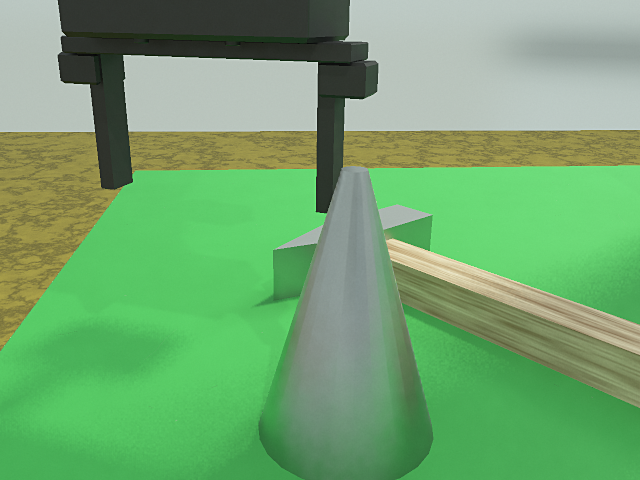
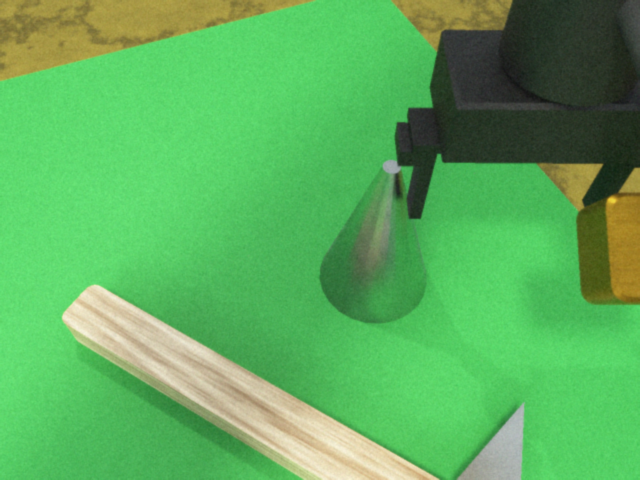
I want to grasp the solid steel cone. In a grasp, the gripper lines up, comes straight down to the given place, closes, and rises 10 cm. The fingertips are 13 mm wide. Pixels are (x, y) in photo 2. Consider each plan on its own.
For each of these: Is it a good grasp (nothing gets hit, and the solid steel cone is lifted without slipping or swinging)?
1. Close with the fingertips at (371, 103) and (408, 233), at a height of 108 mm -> No.
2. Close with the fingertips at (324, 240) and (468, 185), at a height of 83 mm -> No.
